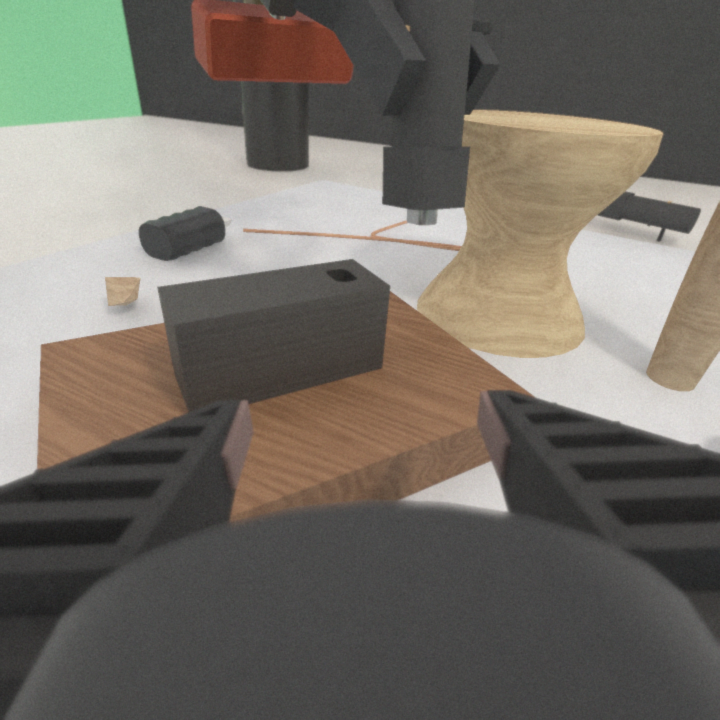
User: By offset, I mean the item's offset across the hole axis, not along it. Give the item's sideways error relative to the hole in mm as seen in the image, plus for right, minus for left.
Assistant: +22.3 mm

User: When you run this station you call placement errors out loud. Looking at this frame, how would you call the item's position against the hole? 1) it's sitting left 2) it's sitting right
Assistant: 2

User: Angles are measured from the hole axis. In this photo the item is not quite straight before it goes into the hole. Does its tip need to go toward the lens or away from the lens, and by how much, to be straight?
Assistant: Away from the lens, 8.0°

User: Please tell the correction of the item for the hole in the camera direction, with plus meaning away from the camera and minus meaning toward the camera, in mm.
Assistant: -14.7 mm

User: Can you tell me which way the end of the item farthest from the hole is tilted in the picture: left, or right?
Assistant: Left

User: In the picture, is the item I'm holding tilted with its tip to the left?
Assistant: No
